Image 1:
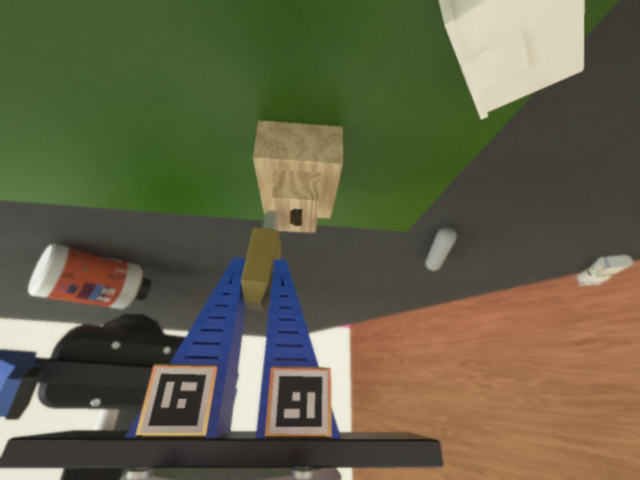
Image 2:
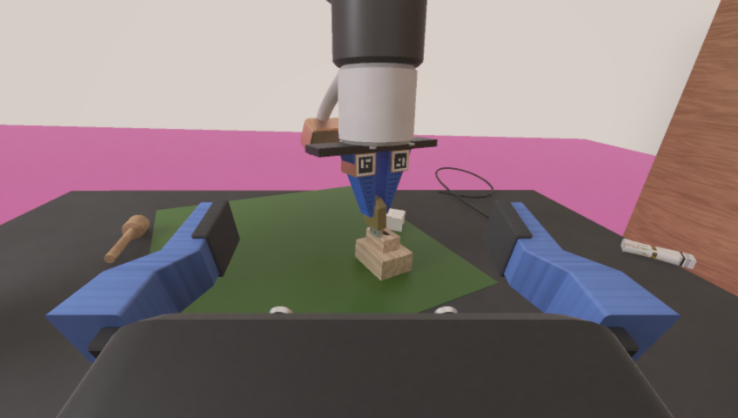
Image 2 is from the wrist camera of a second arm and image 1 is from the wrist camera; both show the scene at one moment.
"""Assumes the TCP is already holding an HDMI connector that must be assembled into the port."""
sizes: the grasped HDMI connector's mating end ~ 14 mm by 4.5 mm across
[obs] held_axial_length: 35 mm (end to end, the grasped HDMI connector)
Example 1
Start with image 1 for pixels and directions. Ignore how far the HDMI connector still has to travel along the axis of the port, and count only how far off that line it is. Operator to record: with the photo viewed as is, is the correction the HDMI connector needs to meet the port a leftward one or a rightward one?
Rightward
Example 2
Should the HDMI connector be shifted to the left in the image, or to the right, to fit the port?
It should be shifted to the right.
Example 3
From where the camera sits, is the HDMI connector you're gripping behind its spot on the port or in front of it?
Behind
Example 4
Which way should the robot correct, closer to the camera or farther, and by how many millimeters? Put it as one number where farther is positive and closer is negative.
-1.9 mm
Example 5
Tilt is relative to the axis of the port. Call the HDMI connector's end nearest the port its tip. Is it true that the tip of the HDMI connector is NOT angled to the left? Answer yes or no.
yes
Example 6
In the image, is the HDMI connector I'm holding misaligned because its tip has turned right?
Yes
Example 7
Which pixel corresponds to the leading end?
(272, 218)
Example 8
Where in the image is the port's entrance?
(295, 217)
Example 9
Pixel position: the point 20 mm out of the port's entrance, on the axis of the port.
(292, 265)
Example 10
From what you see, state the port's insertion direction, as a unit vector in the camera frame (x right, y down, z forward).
[0.02, -0.91, 0.41]
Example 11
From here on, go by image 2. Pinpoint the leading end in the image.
(375, 234)
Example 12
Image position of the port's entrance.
(383, 232)
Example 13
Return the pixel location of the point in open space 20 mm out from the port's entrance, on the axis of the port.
(385, 210)
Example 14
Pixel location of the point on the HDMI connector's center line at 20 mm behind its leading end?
(375, 213)
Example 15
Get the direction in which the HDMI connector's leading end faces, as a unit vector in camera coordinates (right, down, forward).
[0.04, 0.91, 0.42]
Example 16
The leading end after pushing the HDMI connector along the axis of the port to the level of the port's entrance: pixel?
(375, 234)
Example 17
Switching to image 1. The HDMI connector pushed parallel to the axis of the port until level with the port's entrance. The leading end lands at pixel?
(272, 218)
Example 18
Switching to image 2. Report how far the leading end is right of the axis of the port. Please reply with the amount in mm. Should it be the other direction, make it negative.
-6.5
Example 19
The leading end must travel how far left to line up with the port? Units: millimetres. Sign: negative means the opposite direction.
-6.5
